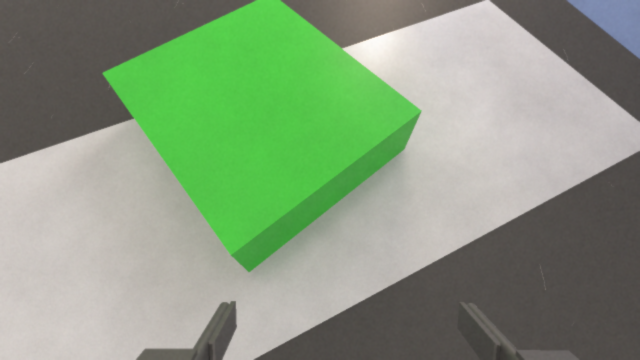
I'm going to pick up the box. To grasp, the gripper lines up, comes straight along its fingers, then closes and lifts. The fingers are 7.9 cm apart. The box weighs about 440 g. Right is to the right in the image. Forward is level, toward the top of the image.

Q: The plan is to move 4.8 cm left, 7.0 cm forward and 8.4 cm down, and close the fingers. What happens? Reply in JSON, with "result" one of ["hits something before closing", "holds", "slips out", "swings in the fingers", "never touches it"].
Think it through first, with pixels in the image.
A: Open fingertips: (210, 214) and (321, 215)
Their height above the table: 2.8 cm
Way in: a finger hits the box at (202, 212).
Answer: {"result": "hits something before closing"}

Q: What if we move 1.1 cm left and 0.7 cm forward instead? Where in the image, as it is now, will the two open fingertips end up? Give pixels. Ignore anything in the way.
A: (208, 294) and (423, 295)

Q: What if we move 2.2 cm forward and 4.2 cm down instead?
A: (261, 273) and (415, 273)

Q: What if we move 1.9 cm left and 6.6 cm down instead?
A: (231, 322) and (374, 323)

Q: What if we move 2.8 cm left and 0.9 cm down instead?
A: (169, 315) and (375, 316)
